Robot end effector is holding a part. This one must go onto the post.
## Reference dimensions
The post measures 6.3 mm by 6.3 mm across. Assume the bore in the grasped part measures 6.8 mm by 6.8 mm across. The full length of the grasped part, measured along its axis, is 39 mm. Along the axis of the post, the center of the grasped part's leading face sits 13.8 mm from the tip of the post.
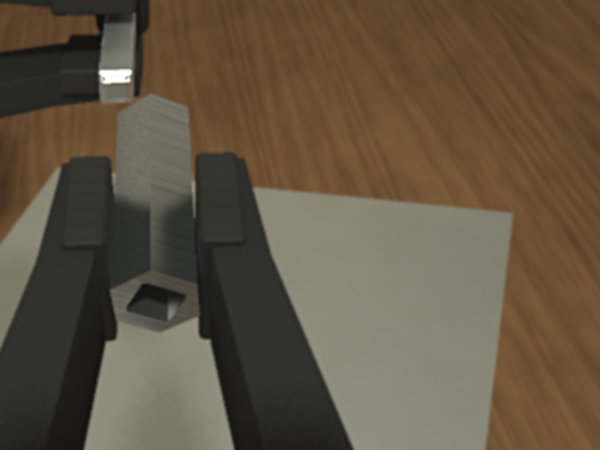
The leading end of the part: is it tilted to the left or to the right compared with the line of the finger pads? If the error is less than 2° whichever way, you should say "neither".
neither

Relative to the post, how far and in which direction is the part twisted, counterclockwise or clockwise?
It's twisted 26° clockwise.

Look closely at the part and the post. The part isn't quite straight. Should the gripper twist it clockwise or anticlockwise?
anticlockwise

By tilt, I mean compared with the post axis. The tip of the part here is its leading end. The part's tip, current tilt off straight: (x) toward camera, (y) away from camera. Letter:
x

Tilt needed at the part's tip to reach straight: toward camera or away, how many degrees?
Away, 12°

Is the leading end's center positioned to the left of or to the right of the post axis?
Right

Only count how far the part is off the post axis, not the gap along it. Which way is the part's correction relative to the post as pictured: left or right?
Left

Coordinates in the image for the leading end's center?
(154, 125)

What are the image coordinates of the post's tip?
(115, 90)

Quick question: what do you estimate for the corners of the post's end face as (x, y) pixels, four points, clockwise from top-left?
(101, 77), (129, 76), (130, 102), (103, 103)

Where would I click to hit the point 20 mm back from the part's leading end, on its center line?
(155, 206)

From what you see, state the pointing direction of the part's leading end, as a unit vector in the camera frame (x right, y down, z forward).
[0.00, -0.73, 0.68]

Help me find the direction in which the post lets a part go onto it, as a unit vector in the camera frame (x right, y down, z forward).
[0.00, -0.58, 0.82]

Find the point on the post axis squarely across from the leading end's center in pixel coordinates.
(113, 123)

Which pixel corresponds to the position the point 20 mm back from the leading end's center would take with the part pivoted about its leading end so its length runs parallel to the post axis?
(155, 184)

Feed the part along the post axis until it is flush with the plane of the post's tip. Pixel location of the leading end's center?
(154, 91)

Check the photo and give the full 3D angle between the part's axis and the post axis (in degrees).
12°
